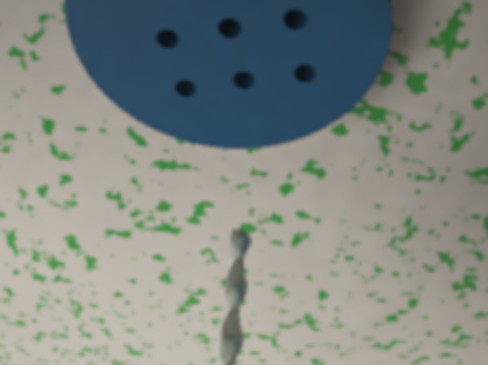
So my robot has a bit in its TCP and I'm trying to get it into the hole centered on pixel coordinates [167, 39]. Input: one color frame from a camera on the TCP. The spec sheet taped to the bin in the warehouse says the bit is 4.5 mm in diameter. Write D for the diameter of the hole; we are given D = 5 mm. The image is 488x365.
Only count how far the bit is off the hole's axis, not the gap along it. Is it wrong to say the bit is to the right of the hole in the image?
No

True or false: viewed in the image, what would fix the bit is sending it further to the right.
False

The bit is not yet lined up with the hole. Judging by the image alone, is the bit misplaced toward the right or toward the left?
Toward the right

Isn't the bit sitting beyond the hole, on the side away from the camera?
Yes

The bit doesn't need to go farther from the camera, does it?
No, it doesn't.

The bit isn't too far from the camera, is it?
Yes, it is.
